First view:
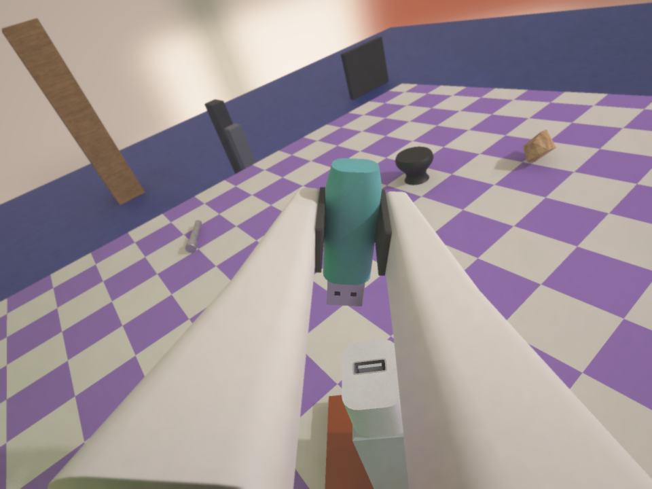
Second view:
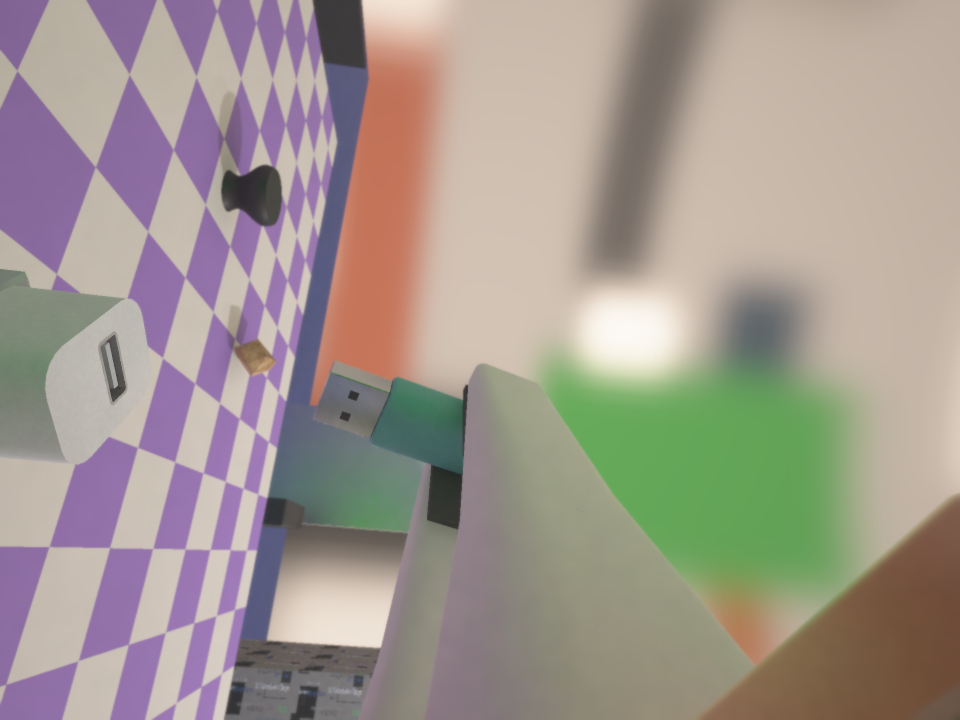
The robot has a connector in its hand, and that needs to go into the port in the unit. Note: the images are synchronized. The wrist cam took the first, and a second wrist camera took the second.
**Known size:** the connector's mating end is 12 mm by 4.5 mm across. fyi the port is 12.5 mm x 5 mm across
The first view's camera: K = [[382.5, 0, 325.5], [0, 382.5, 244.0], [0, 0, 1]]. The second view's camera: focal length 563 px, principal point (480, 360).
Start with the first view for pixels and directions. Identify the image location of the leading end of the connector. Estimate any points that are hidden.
(344, 301)

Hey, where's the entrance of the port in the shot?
(369, 366)

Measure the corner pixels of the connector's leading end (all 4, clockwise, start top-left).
(327, 295), (361, 297), (362, 307), (326, 305)

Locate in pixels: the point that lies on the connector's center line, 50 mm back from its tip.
(355, 165)

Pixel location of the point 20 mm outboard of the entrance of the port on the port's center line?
(359, 334)

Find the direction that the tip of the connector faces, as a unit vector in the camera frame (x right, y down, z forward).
[-0.03, 0.80, 0.61]

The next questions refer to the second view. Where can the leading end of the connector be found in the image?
(323, 389)

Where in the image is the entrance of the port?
(113, 368)

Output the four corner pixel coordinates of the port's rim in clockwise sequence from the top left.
(99, 346), (114, 333), (126, 389), (112, 403)

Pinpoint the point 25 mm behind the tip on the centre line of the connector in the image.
(442, 430)

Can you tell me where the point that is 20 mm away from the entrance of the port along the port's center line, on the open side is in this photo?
(221, 380)

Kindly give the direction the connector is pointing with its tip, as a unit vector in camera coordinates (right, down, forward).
[-0.91, -0.35, -0.22]

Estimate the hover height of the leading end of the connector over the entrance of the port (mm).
40 mm

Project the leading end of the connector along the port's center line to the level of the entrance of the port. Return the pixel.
(108, 367)

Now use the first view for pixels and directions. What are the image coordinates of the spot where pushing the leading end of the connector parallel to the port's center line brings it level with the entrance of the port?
(366, 369)

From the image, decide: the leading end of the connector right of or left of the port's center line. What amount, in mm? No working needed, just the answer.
left, 1 mm

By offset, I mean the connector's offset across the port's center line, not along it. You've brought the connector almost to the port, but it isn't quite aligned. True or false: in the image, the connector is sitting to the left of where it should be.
True

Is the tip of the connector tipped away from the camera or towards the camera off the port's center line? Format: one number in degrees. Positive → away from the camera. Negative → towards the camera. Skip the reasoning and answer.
4

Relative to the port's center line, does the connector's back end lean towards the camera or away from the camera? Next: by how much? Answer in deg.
towards, 4 degrees

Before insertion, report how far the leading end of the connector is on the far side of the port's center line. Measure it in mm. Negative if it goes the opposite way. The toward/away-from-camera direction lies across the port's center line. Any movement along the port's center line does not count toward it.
-1

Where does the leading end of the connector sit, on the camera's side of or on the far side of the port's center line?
camera's side

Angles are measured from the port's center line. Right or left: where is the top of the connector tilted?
right

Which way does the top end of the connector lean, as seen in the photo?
Right
